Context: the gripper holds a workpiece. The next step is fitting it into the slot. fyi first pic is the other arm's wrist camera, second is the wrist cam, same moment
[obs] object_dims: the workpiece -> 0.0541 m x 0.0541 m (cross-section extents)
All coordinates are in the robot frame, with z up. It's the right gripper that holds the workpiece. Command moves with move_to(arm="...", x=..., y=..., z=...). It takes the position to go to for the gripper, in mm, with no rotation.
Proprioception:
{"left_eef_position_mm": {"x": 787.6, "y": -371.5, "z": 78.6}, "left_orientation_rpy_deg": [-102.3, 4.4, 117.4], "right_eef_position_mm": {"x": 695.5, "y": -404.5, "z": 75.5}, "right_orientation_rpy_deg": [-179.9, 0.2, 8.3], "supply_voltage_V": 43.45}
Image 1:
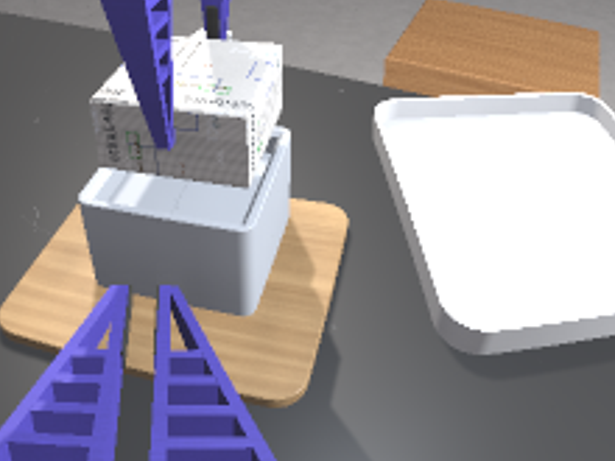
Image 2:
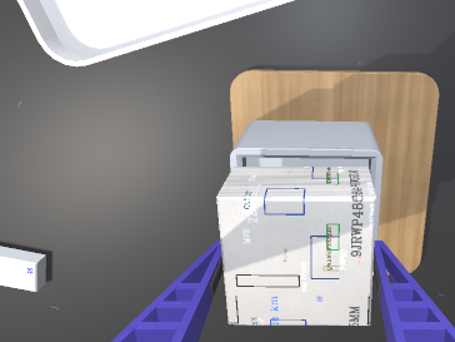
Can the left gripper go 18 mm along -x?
move_to(arm="left", x=769.6, y=-371.5, z=78.6)
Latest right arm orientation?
[-179.9, 0.2, 8.3]
